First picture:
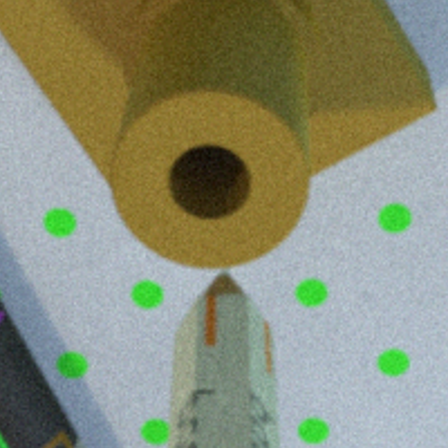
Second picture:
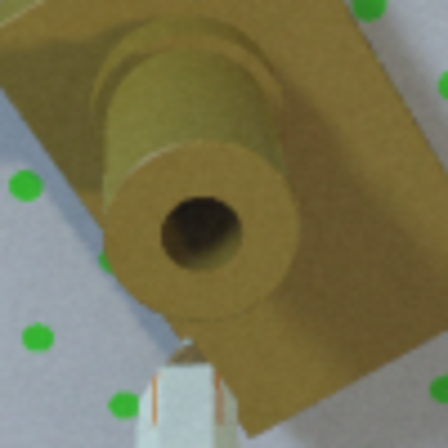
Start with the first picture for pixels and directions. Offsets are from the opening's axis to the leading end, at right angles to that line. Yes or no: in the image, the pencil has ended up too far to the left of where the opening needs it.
No
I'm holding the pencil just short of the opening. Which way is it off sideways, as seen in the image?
Right.
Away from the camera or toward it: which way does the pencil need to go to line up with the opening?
away
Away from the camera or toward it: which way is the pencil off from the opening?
toward
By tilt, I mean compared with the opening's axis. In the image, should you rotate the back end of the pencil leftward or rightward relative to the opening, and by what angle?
Leftward, 2°
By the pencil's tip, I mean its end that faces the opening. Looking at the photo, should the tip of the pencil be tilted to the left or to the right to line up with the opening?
To the right.
